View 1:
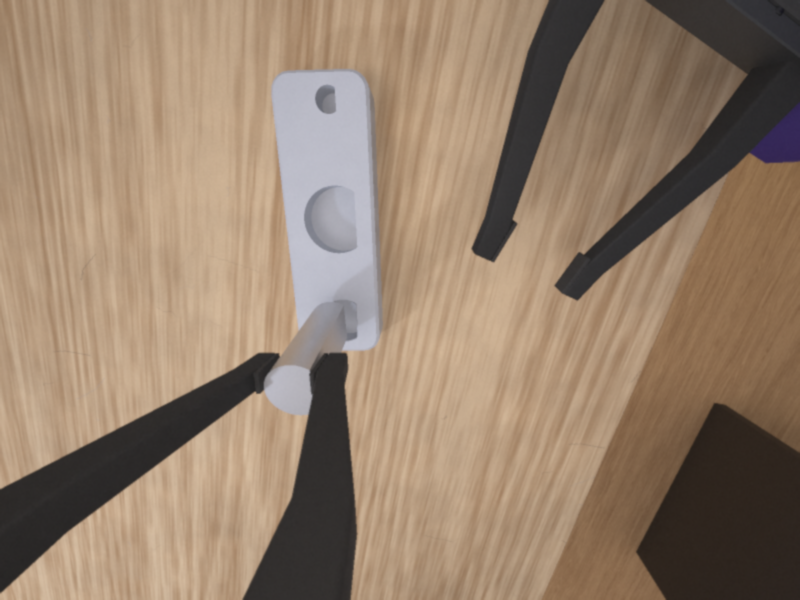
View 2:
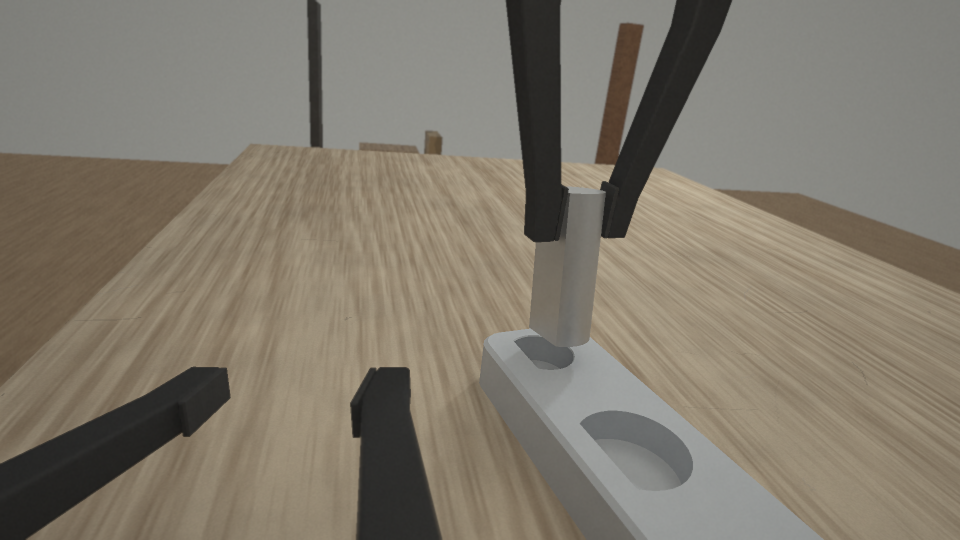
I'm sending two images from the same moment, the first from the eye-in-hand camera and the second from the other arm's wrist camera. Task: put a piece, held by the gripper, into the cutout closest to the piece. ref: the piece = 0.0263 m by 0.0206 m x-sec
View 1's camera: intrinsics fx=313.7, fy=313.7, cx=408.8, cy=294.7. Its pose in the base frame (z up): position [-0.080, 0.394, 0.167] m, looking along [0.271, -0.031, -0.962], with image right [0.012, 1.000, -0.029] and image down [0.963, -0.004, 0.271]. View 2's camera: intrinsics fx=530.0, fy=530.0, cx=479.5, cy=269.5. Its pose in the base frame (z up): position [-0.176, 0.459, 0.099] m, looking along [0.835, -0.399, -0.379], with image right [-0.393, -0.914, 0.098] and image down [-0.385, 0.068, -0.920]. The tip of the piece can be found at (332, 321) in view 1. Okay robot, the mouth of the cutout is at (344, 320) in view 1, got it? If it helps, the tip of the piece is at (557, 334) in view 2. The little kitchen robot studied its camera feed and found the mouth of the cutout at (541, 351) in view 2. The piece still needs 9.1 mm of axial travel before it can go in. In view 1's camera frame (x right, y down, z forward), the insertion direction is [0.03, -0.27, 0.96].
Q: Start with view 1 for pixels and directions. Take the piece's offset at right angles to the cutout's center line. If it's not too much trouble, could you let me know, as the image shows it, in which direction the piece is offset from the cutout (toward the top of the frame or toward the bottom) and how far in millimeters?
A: Toward the top of the frame, 2.6 mm
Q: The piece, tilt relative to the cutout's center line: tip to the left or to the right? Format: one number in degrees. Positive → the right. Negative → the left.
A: 1
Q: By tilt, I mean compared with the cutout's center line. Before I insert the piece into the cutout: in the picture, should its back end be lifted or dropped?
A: Lifted
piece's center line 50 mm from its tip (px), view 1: (303, 376)
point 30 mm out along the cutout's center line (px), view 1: (331, 340)
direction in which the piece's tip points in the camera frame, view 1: [0.04, -0.40, 0.91]
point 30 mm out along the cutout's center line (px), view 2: (552, 286)
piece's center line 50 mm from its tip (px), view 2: (568, 214)
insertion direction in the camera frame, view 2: [-0.10, 0.92, 0.38]
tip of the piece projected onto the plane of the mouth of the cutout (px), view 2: (554, 353)
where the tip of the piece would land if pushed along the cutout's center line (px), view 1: (336, 316)
